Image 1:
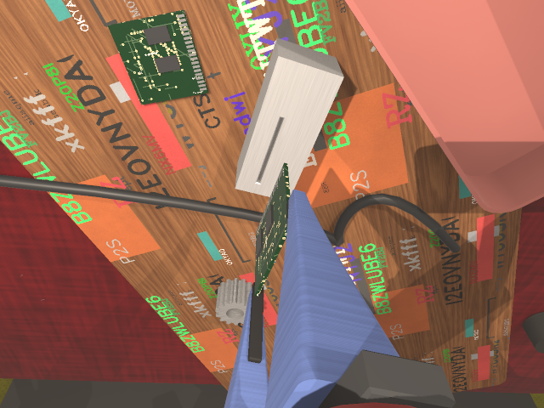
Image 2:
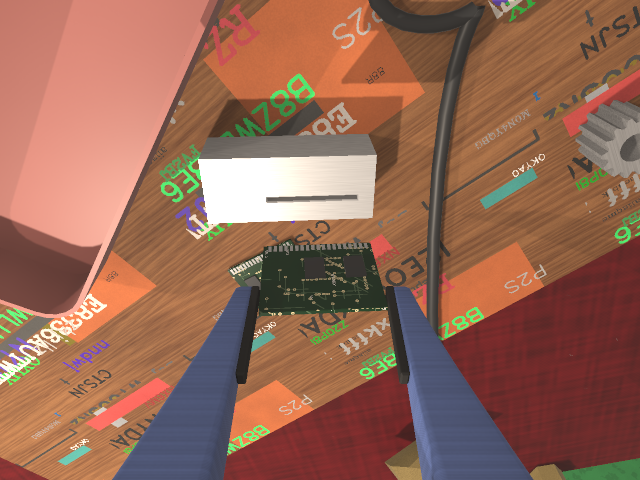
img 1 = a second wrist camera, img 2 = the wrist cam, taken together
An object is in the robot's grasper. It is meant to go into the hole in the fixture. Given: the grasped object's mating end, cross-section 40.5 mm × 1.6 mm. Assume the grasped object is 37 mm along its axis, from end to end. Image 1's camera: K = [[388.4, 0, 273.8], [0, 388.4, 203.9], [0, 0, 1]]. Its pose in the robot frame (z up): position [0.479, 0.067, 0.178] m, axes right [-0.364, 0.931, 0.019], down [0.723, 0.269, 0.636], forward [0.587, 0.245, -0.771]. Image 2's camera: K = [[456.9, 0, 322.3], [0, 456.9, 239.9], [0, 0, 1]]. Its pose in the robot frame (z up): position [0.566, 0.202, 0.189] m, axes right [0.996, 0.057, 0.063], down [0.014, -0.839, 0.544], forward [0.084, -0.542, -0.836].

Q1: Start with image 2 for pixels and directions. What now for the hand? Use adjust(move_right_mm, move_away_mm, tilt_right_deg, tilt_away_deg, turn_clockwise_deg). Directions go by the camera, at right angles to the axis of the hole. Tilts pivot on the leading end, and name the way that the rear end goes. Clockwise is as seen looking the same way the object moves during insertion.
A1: adjust(0.0, 0.2, 0, 0, 0)
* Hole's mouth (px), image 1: (269, 152)
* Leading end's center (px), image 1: (270, 199)
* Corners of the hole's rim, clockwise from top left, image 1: (280, 117), (284, 118), (260, 183), (256, 182)
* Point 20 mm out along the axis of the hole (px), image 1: (269, 175)
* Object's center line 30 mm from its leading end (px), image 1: (271, 249)
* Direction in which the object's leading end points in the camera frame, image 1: [-0.02, -0.64, 0.77]
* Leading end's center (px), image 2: (317, 245)
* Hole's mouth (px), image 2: (312, 198)
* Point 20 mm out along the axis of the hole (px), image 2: (314, 221)
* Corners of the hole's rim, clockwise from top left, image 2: (267, 198), (357, 195), (357, 199), (267, 202)
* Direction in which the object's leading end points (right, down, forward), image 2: [-0.07, -0.54, 0.84]
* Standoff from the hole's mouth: 39 mm
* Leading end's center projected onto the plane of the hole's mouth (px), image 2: (312, 198)
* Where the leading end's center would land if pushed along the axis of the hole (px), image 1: (269, 152)

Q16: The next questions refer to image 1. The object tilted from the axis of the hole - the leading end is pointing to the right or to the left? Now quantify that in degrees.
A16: 0 degrees

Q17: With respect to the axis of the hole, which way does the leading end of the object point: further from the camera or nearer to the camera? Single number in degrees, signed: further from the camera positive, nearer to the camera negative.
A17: 0
